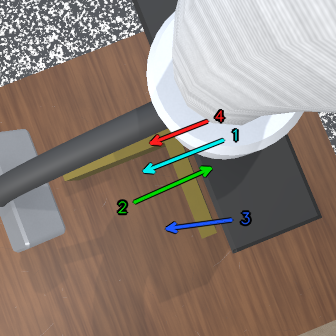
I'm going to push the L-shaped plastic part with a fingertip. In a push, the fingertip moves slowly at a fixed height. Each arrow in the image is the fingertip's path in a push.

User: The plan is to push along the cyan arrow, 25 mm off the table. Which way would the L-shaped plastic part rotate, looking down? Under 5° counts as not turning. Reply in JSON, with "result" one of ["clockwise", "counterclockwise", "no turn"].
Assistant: {"result": "no turn"}
